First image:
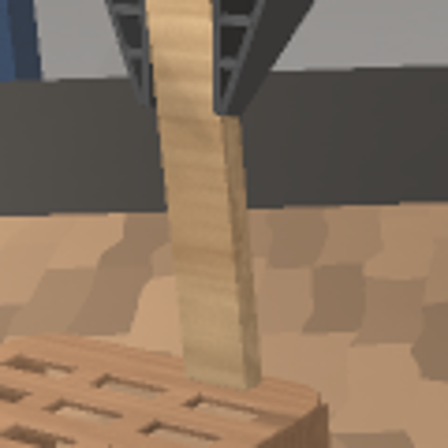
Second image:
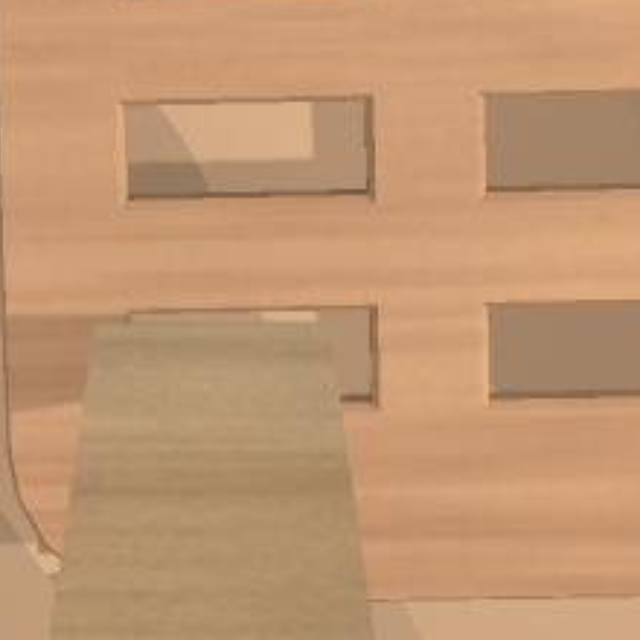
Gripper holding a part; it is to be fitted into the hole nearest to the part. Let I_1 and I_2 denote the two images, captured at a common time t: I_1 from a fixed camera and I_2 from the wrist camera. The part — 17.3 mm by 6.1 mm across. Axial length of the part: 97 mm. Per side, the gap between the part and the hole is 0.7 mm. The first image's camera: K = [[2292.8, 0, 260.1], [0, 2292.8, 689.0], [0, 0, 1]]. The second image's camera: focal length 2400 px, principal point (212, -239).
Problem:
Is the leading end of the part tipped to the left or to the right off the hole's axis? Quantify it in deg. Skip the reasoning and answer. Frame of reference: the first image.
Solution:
1 degree right
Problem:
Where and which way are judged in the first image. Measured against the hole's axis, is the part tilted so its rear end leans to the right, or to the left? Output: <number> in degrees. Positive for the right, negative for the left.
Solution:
-1
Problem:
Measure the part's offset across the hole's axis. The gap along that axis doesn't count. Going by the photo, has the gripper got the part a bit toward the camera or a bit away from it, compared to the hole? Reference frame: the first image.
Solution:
A bit toward the camera, 4.1 mm.
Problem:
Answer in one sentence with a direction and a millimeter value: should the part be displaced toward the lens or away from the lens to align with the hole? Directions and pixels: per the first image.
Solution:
It should be displaced 4.1 mm away from the lens.
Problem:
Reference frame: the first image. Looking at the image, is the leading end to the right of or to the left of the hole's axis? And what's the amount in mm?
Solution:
0.4 mm right
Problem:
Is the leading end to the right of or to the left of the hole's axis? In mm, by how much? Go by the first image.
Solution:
0.4 mm right
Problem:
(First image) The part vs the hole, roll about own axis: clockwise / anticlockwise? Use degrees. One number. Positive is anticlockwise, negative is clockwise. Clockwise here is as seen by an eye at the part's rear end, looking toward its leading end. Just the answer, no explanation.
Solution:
-2
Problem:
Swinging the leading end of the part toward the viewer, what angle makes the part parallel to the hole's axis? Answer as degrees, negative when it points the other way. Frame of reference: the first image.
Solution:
-1
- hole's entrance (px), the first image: (224, 406)
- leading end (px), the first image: (224, 380)
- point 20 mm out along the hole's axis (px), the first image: (217, 324)
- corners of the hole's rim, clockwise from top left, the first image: (182, 405), (201, 393), (266, 408), (247, 419)
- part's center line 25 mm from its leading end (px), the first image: (213, 274)
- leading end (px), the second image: (212, 360)
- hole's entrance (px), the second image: (251, 361)
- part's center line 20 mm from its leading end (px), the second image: (212, 465)
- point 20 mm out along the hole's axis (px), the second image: (250, 461)
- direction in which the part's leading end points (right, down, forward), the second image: [0.00, -0.10, 1.00]
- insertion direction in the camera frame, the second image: [0.02, -0.10, 0.99]
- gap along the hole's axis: 7.9 mm
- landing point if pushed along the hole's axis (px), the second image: (214, 324)
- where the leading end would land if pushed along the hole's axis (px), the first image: (226, 413)
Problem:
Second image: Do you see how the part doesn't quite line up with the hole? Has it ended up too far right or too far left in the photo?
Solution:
It's ended up too far left.
